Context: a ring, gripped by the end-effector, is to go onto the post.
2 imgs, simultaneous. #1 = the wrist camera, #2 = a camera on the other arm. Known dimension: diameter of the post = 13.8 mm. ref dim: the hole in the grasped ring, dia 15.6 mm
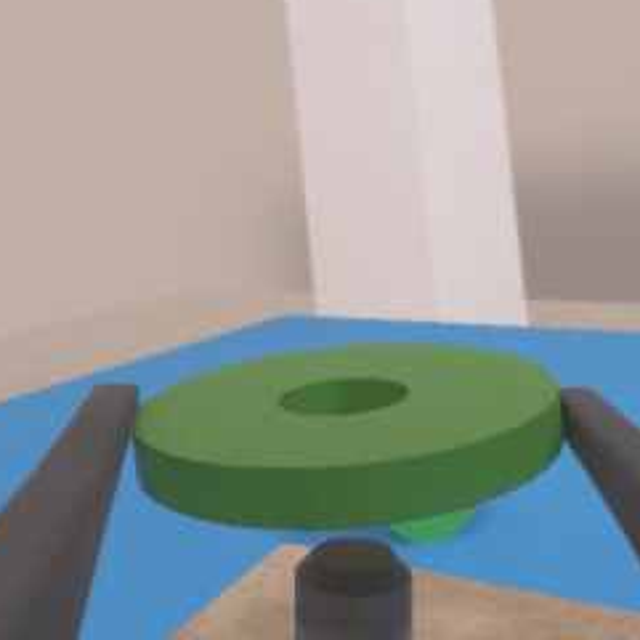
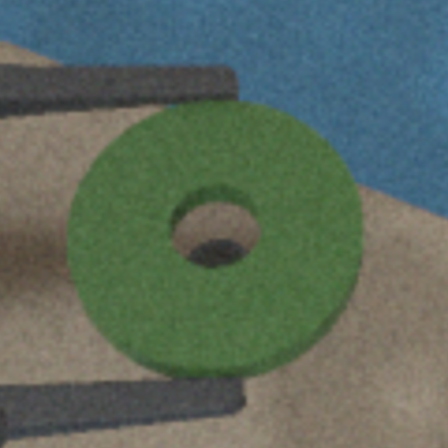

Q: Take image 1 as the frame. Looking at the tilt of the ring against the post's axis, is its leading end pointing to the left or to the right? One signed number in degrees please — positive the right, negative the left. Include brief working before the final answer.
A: Leading end at (348, 449)
10 mm back along its center line: (339, 364)
If it were straight, that would be at (348, 364)
The difference has a component of 8.4 px to the left
At about 8.42 px/mm, that's 8.4 / 8.42 = 1.0 mm
Its tail end leans asin(1.0 / 10) = 6° that way, so its leading end points to the right
=> 6
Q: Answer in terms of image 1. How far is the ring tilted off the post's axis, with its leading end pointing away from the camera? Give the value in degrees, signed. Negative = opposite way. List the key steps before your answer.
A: If it were straight, the ring would be seen about 72° from end-on
It's seen about 73° from end-on
Its tail end leans 73 - 72 = 1° further from the camera, so its leading end points nearer to the camera
=> -1
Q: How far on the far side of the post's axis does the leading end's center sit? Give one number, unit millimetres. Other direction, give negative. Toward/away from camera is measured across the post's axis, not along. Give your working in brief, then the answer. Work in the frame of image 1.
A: Image 1: leading end at (348, 449), post at (353, 554)
Image 2: leading end at (217, 243), post at (218, 271)
Let g be the gap along the axis, d the offset away from image 1's camera, and s the offset to the right in image 1
s ≈ -0.6 mm
In image 1 it looks 11.3 mm out along the axis: 0.93 g + 0.37 d = 11.3
In image 2 it looks 0.9 mm across the axis (right is positive): 0.97 d - 0.24 s = 0.9
Solving: g = 11.8 mm, d = 0.8 mm
=> 0.8
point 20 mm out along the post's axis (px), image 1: (353, 382)
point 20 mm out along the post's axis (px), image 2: (209, 228)
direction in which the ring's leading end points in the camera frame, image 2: [0.02, 0.63, 0.78]
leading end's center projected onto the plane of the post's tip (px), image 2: (222, 268)
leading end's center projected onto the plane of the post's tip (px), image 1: (348, 551)
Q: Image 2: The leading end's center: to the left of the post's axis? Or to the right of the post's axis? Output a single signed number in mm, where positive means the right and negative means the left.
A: 0.9
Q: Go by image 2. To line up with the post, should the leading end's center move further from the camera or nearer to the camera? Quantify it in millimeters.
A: nearer, 0.4 mm
